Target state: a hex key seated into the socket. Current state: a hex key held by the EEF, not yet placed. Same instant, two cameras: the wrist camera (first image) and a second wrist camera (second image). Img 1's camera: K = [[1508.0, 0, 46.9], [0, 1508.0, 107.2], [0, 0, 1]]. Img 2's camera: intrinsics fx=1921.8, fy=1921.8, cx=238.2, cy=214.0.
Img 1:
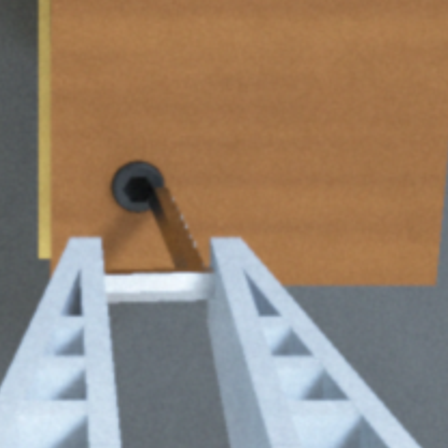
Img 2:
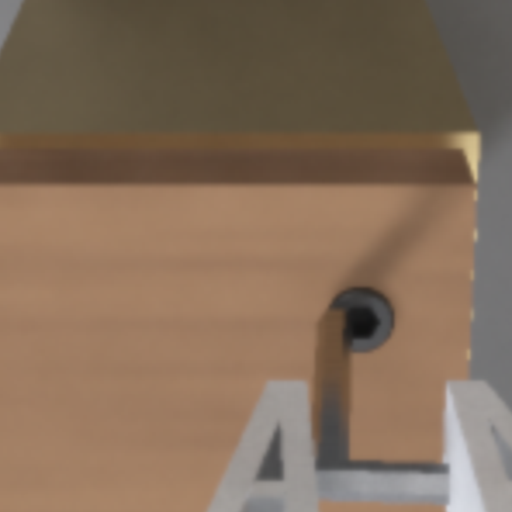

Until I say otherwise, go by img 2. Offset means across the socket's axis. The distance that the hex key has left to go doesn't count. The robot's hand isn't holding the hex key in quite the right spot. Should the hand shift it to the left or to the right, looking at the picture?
It should shift it to the right.
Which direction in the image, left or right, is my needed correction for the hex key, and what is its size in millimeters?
Right, 2.8 mm
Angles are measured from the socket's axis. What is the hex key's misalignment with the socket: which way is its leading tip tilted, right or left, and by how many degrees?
Right, 4 degrees
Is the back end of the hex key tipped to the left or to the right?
left
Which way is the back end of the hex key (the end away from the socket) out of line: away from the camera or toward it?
Away from the camera
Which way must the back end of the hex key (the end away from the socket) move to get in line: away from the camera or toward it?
Toward it
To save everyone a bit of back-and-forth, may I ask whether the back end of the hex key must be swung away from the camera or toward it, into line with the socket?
Toward
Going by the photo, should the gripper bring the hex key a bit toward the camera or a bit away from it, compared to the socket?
A bit away from the camera, 1.2 mm.
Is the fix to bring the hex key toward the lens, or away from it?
Away from the lens, 1.2 mm.
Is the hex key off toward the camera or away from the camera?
toward the camera
